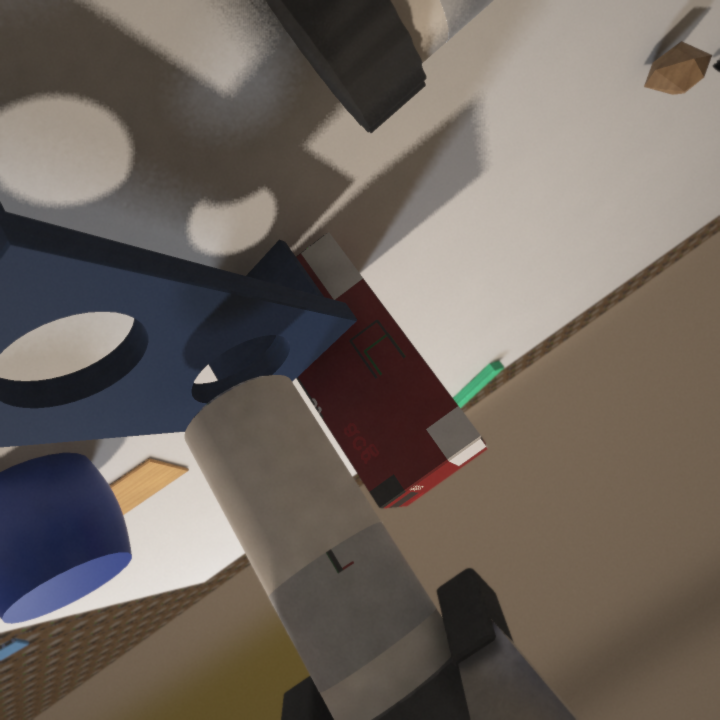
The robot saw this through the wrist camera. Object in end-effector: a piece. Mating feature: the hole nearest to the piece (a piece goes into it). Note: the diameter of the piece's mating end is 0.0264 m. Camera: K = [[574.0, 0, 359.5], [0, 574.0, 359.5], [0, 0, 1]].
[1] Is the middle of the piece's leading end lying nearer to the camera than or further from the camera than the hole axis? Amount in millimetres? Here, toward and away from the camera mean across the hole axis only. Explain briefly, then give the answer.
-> Tip at [238, 408], hole at [242, 370]
Gap along the axis ≈ 13.5 mm
Pushed straight in, it lands at [211, 361]
Its miss has a component of 23.5 px nearer to the camera
Scale that way ≈ 1.82 px/mm
Offset = 23.5 / 1.82 = 12.9 mm
Final answer: 12.9 mm nearer
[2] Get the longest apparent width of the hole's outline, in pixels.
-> 110
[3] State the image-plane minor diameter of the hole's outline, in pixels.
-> 46
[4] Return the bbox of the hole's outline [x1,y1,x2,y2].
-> [191, 335, 289, 403]
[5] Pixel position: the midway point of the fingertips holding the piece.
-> [386, 645]
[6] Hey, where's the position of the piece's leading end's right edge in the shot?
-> [284, 381]
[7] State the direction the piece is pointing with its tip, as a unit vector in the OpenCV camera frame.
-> [-0.54, -0.77, 0.33]
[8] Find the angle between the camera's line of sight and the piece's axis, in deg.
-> 68
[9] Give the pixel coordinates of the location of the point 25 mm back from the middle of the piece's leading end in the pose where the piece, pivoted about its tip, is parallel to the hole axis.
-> [294, 504]
